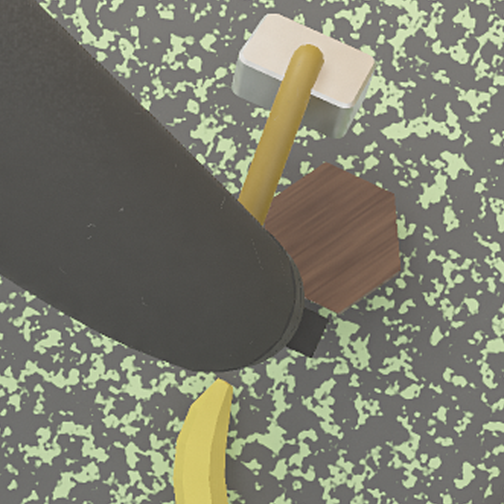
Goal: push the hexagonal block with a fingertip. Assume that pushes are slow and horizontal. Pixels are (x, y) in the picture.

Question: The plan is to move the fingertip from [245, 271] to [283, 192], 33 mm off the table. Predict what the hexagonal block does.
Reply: It slides, and turns clockwise by about 25° (seen from above).

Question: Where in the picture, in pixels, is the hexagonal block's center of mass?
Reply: [332, 240]

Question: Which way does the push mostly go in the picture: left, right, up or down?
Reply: up
